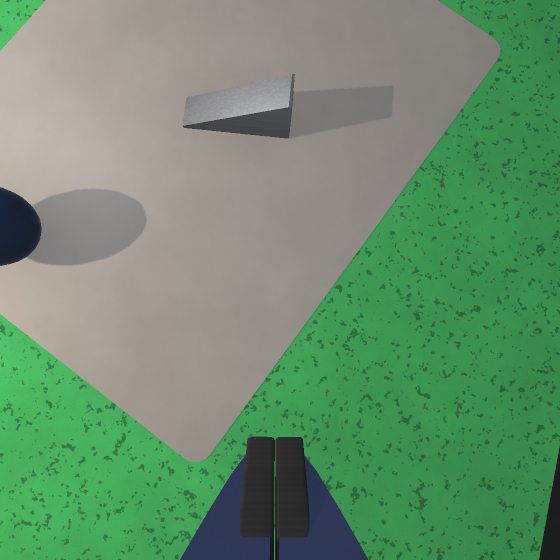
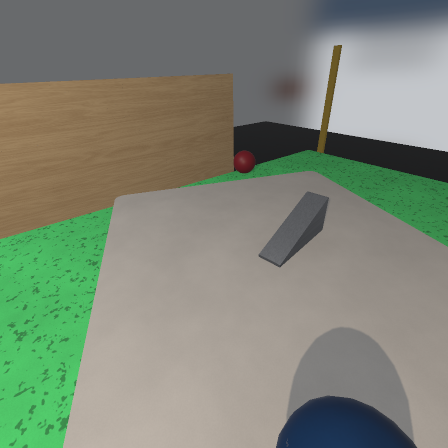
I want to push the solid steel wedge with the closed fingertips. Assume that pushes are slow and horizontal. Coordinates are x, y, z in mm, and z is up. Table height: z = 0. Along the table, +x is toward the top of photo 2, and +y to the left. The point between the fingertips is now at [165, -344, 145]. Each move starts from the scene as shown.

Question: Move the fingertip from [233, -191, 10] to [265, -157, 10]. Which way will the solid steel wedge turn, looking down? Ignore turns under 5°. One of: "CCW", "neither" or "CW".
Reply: CW

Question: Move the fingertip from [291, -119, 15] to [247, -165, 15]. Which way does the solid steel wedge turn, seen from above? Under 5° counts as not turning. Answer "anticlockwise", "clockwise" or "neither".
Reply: anticlockwise

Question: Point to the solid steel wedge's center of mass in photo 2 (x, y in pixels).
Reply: [300, 226]

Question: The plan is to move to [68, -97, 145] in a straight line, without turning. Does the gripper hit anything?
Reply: No
